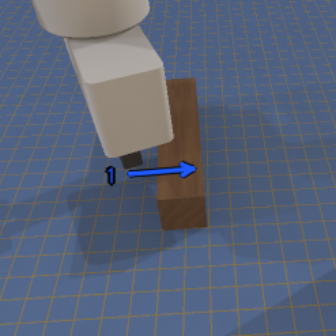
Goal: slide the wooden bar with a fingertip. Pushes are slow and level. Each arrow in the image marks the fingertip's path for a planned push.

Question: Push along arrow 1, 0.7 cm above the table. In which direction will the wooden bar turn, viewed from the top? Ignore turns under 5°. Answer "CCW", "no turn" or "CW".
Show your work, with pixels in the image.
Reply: The push goes from (129, 174) to (192, 168).
In the image, it goes mostly right.
The center of mass is at (180, 145). Projected to the push's height, it's at (182, 153).
The push's line passes below the center of mass.
Pushing right, below the center of mass, turns it counterclockwise.
Answer: CCW
